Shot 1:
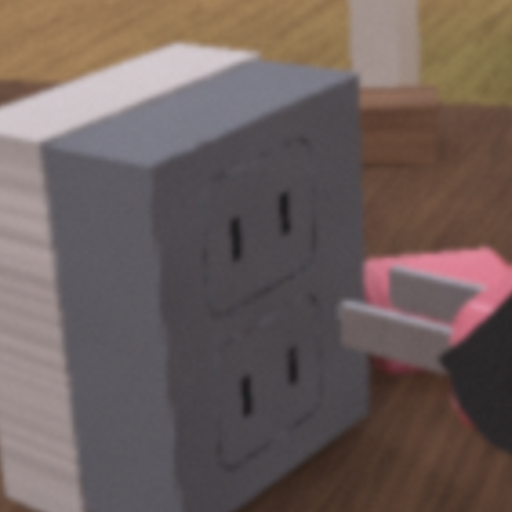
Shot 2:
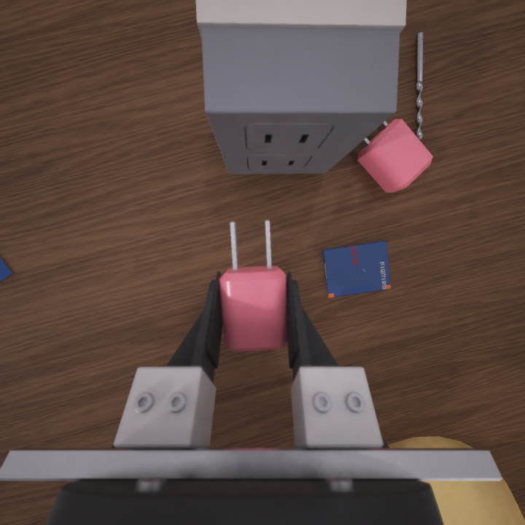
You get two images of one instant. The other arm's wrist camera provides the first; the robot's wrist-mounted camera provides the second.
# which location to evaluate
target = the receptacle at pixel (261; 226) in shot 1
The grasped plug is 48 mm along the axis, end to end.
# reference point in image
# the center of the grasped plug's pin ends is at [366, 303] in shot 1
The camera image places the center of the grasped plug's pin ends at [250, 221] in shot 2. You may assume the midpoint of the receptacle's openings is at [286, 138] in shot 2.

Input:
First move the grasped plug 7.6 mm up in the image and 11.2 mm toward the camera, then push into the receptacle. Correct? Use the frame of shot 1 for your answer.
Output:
No. That move goes the wrong way. Twist the grasped plug 2° clockwise, as seen from its rear end. Move the grasped plug 7.6 mm up in the image and 11.2 mm away from the camera. Then guide it straight in.
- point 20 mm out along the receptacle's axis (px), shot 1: [368, 250]
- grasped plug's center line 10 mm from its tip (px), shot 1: [431, 320]
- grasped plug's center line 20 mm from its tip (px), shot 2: [252, 273]
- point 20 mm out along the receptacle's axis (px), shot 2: [286, 196]
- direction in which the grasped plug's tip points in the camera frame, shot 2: [-0.05, -0.99, -0.13]
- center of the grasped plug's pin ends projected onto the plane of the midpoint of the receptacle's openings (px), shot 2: [248, 140]
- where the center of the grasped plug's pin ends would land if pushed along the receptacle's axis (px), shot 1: [208, 264]
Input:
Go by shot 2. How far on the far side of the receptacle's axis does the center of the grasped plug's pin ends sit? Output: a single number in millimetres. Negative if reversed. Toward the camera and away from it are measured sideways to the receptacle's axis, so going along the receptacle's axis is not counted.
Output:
0.6
